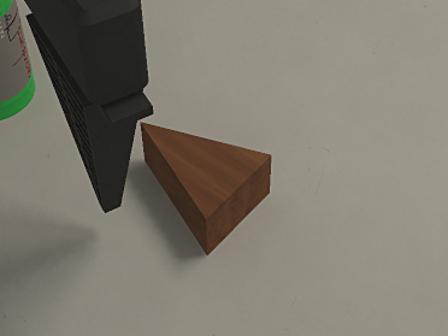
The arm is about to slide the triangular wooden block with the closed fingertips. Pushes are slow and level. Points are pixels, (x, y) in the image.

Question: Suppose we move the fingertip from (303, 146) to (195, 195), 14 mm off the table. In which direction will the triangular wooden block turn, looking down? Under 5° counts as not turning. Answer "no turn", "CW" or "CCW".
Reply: CW
